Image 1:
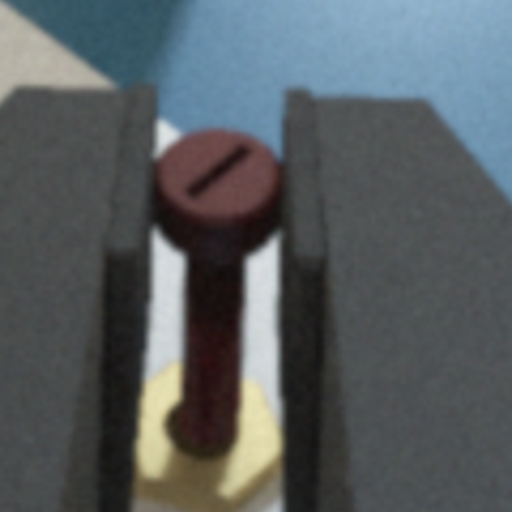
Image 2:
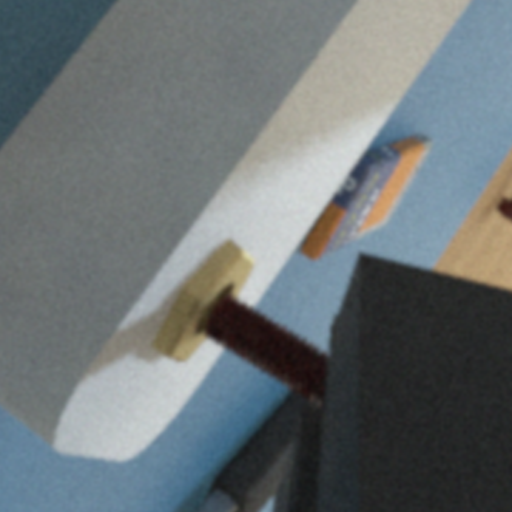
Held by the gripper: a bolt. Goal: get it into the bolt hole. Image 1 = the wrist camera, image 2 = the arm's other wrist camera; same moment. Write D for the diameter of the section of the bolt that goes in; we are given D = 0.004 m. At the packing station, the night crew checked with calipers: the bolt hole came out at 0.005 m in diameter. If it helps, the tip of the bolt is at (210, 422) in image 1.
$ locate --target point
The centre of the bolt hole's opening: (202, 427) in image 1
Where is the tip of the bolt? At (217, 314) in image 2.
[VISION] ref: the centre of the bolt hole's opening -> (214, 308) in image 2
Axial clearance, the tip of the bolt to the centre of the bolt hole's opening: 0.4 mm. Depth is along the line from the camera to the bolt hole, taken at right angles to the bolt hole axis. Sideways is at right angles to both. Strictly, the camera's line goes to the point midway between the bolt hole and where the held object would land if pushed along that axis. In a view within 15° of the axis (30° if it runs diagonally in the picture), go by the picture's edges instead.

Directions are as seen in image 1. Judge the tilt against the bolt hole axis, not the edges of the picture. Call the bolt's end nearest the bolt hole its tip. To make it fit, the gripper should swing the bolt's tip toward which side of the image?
Left
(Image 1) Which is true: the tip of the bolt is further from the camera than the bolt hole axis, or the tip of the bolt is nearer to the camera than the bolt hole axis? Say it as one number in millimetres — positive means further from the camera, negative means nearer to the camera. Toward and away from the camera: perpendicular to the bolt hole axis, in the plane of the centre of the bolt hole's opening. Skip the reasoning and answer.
+0.3
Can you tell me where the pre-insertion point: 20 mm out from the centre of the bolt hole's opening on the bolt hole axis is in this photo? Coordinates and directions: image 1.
(248, 205)
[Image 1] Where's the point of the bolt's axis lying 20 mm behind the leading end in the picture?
(217, 201)
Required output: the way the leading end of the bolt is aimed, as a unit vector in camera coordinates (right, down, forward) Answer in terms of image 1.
[-0.02, 0.82, 0.58]
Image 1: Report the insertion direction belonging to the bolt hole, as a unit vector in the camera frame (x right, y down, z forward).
[-0.14, 0.82, 0.56]
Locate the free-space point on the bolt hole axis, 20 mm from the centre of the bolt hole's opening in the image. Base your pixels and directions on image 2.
(421, 460)
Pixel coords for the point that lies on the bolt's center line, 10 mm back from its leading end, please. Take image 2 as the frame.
(322, 378)
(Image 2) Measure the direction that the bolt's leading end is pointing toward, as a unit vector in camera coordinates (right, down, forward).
[-0.85, -0.41, 0.32]
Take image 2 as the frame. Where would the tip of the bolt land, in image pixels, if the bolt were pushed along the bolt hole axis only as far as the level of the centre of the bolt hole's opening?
(214, 312)
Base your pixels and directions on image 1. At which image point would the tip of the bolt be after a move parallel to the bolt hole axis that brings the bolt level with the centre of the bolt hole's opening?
(209, 425)
